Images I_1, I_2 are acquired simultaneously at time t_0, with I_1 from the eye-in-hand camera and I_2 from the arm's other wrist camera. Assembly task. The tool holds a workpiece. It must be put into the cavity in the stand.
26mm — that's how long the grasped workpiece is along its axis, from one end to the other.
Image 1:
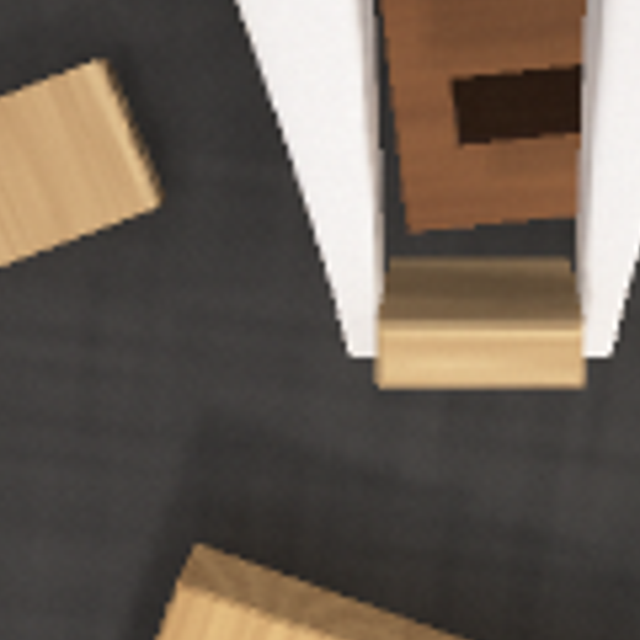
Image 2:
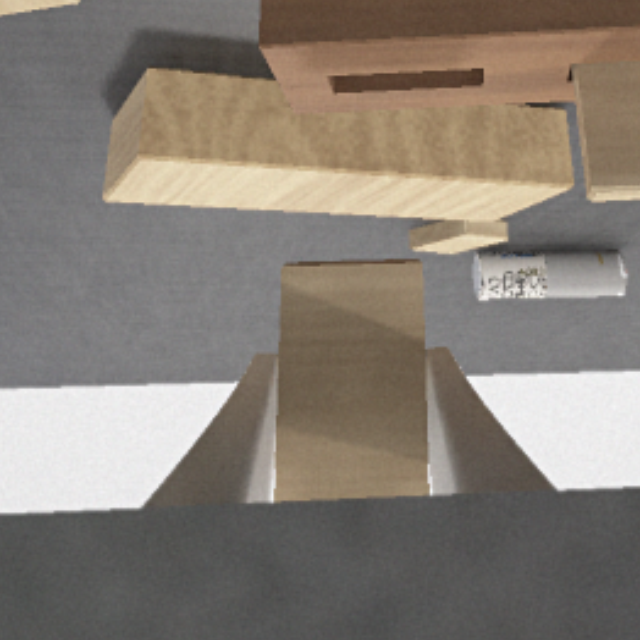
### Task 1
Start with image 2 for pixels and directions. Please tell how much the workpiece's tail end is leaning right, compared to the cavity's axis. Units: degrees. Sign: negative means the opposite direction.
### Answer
-0.2
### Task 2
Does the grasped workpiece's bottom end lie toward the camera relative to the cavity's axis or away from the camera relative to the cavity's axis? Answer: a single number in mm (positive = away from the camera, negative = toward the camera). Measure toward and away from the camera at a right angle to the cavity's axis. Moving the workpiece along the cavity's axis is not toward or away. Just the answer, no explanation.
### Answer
+15.6
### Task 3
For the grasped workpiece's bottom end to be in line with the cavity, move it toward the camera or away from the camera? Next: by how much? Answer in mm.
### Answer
15.6 mm toward
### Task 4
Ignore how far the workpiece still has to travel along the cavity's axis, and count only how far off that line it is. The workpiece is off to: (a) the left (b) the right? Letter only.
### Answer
a
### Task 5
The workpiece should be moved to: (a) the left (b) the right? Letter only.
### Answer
b
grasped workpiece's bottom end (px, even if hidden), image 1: (479, 285)
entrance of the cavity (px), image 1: (541, 103)
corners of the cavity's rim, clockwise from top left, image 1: (449, 78), (628, 59), (633, 127), (456, 146)
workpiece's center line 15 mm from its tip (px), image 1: (480, 322)
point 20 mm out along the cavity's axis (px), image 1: (550, 115)
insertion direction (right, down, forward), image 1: [0.00, -0.32, 0.95]
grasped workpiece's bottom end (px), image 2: (352, 262)
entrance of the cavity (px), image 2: (406, 81)
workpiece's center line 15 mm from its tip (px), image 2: (352, 406)
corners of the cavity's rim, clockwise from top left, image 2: (326, 76), (483, 68), (482, 86), (333, 93)
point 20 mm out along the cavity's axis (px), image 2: (411, 265)
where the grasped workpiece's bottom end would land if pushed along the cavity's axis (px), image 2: (352, 120)
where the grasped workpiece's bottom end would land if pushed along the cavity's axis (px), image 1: (479, 259)
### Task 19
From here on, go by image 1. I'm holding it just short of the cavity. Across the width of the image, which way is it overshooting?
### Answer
To the left.
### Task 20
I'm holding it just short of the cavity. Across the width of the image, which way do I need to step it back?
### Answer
To the right.
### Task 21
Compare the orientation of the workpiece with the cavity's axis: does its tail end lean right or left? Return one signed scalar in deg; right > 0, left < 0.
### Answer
-0.1
